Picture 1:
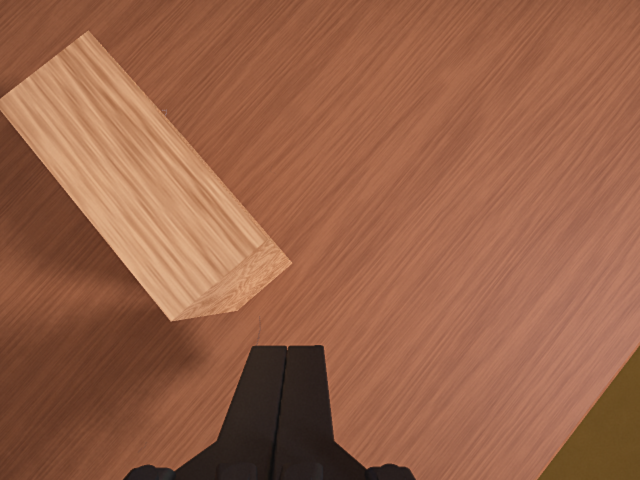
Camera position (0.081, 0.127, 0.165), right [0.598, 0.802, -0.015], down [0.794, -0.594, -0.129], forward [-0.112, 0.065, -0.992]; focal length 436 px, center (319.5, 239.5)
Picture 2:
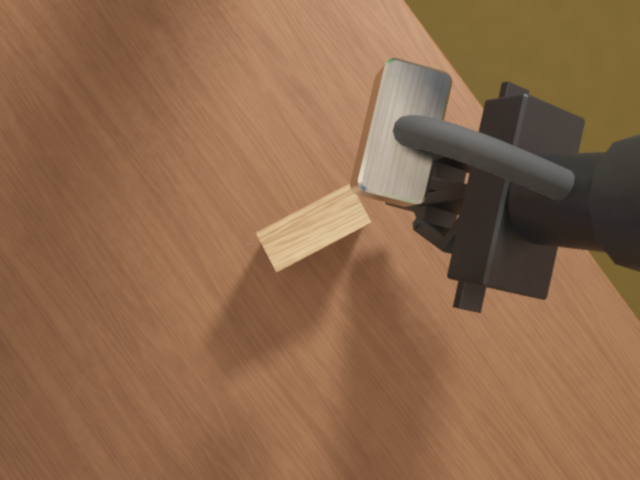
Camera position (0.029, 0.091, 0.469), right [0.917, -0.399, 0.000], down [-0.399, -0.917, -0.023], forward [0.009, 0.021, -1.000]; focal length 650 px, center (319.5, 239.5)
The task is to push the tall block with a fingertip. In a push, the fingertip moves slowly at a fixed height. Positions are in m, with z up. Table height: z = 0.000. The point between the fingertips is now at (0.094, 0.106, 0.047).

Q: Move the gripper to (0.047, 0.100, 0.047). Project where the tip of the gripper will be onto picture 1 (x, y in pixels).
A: (171, 253)

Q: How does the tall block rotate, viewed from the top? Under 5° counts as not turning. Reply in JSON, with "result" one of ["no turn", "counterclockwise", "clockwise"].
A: {"result": "clockwise"}
